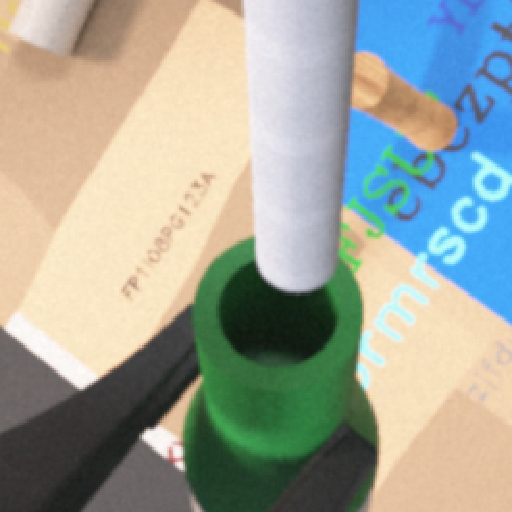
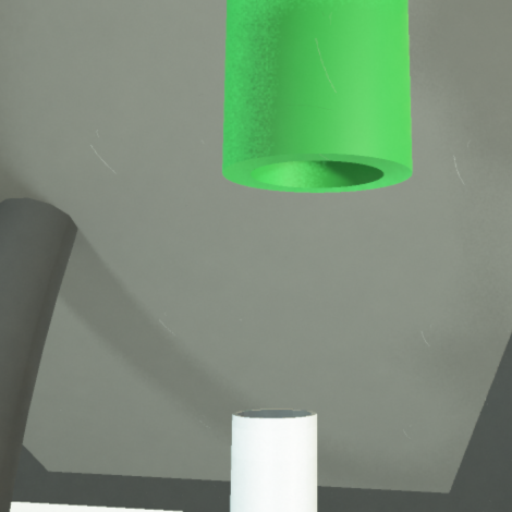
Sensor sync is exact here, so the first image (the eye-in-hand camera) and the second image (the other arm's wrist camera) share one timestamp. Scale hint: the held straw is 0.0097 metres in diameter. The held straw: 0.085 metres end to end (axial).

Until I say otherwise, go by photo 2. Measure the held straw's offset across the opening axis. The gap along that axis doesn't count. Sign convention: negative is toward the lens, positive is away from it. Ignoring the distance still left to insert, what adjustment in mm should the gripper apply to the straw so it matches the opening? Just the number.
1.7
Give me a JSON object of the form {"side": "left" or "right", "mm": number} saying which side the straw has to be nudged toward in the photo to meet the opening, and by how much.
{"side": "right", "mm": 4.9}
